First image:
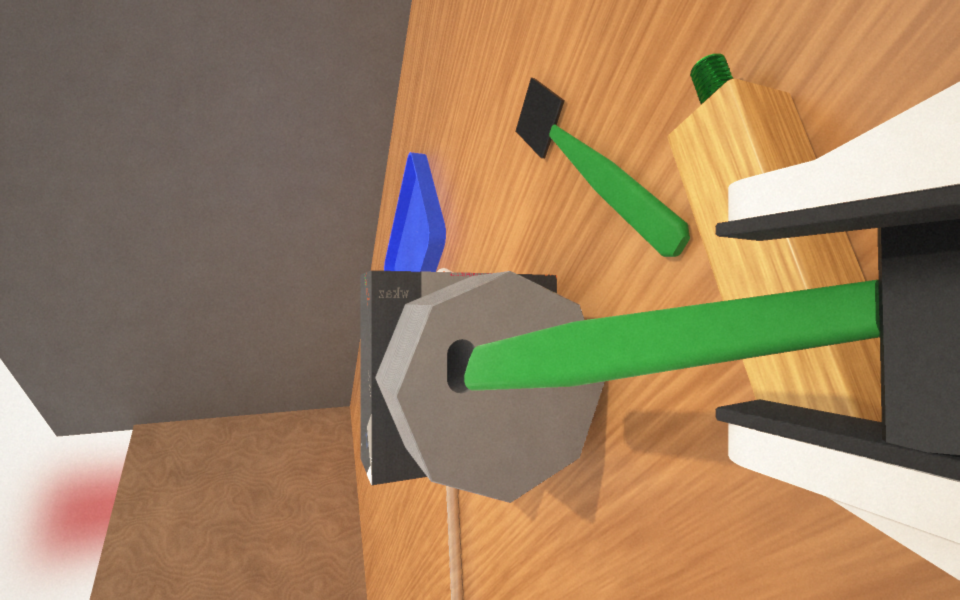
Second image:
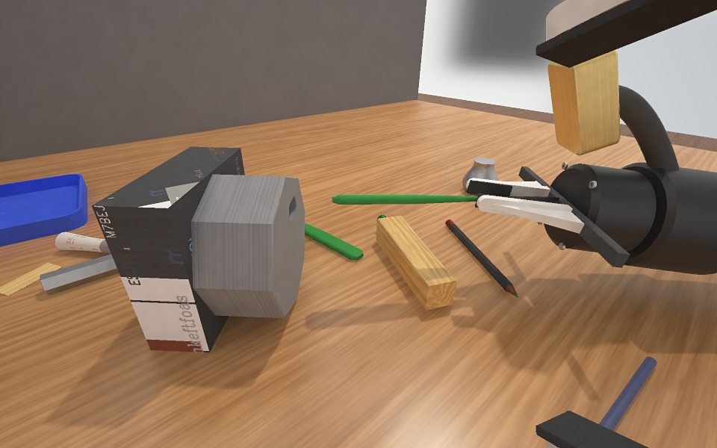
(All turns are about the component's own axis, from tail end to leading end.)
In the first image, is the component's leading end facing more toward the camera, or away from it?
away
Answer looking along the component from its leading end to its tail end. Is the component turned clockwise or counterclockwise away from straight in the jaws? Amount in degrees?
counterclockwise, 23 deg
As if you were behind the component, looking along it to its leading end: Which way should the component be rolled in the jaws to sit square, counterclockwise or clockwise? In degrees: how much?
counterclockwise, 23 deg
